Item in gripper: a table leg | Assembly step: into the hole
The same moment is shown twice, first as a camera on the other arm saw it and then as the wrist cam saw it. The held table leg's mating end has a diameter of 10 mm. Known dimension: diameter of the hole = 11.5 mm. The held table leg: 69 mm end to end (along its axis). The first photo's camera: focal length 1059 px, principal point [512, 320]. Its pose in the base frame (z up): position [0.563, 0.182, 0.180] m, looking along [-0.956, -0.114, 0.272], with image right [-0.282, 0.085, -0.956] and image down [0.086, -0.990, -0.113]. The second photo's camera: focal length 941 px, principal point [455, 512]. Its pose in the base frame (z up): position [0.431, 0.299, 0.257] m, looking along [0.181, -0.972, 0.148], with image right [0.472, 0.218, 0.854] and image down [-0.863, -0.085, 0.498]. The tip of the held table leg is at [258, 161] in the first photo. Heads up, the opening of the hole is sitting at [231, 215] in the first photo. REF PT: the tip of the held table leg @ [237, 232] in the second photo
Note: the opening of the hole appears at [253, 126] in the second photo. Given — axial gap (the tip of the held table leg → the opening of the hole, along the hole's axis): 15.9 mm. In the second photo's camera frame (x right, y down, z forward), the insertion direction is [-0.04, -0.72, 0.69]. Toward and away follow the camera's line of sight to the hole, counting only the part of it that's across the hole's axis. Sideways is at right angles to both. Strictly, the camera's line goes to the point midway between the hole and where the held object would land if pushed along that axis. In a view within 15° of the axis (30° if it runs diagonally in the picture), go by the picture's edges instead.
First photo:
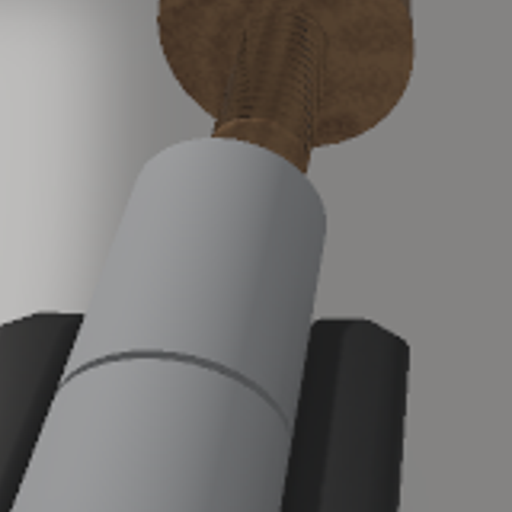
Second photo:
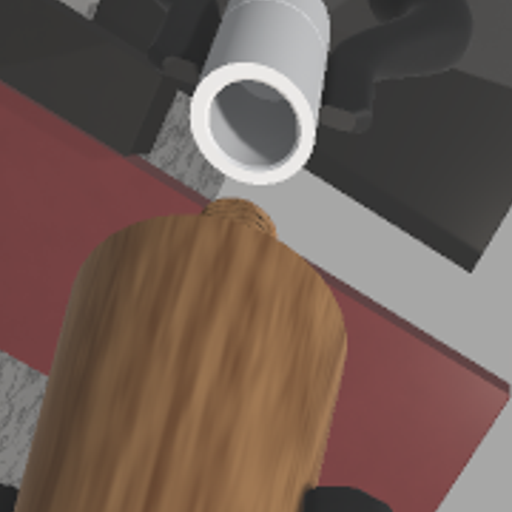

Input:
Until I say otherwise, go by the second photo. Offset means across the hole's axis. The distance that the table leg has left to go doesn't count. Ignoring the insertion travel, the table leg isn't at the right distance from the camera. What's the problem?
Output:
It's too far from the camera.
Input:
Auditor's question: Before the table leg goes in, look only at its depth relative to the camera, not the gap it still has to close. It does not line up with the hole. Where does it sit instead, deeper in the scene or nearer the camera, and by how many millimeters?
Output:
Deeper in the scene, 6.2 mm
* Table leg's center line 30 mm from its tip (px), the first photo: [296, 8]
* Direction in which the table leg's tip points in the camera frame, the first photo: [0.02, 0.71, -0.70]
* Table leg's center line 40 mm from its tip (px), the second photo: [183, 452]
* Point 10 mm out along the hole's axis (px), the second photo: [243, 161]
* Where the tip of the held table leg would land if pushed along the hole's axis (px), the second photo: [251, 172]
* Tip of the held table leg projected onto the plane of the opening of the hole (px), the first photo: [230, 269]
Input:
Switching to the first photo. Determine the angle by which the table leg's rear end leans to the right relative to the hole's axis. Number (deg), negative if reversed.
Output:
0.0
